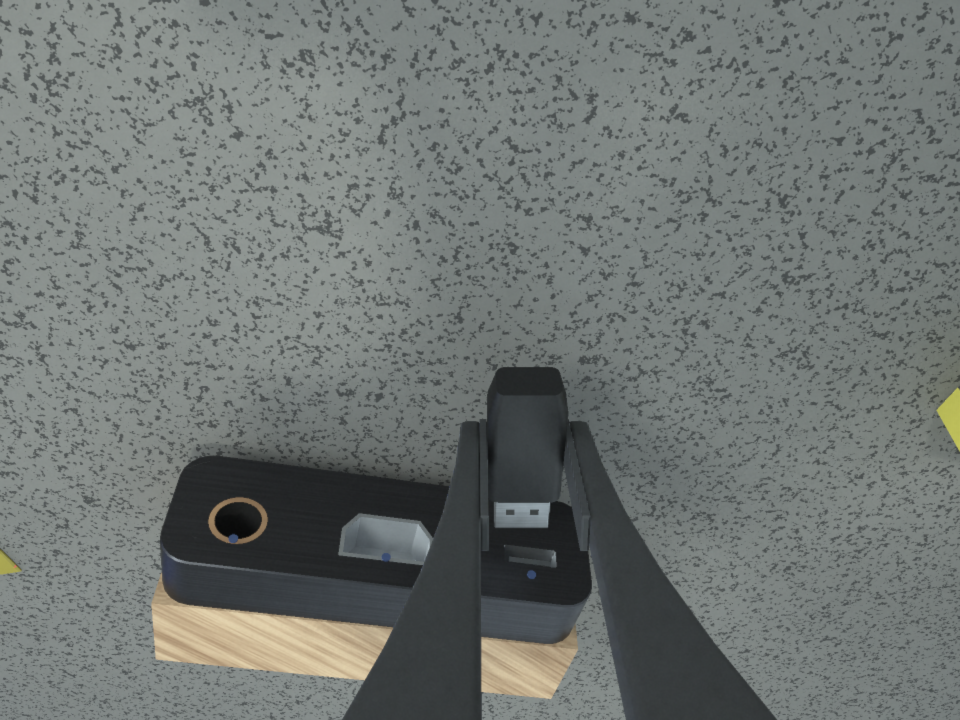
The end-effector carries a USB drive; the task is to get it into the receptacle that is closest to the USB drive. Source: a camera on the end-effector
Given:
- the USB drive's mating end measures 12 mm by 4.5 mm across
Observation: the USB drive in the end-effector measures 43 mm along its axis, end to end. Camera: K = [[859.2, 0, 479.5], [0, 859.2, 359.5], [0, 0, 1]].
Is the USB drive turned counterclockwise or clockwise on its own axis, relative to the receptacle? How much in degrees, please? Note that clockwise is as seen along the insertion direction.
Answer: 0°
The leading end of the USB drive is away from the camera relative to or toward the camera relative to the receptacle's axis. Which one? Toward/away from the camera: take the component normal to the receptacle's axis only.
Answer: Away
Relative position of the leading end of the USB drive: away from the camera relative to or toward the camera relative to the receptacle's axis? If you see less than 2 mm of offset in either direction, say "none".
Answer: none
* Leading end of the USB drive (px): (520, 520)
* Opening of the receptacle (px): (530, 556)
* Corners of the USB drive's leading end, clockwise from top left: (494, 512), (546, 512), (548, 528), (494, 528)
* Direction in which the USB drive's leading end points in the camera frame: [0.00, 0.75, 0.66]
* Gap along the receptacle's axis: 8 mm
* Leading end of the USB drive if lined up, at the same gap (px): (539, 534)
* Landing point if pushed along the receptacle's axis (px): (512, 542)
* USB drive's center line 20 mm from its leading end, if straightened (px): (543, 462)
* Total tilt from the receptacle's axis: 12°
